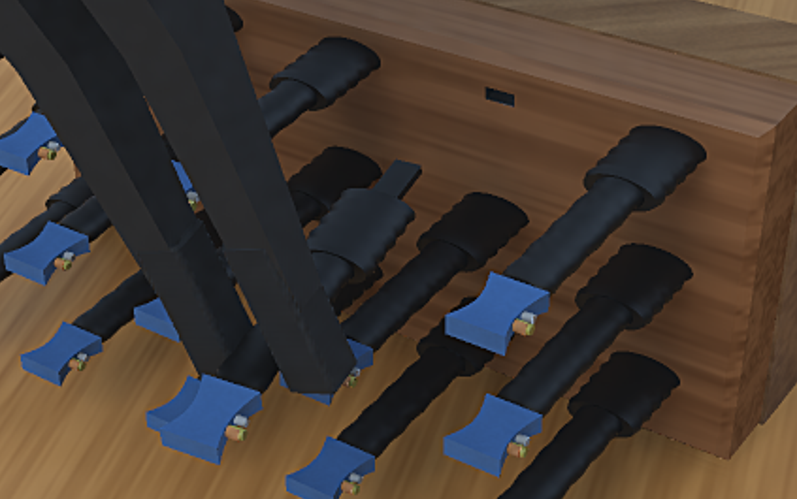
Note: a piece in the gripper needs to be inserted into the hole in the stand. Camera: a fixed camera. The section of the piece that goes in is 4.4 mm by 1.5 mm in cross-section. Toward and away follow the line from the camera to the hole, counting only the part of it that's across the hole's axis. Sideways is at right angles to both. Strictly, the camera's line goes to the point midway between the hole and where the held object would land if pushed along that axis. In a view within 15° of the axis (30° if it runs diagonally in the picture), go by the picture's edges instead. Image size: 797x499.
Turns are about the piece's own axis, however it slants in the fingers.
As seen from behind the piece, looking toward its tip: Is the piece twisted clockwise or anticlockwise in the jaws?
clockwise
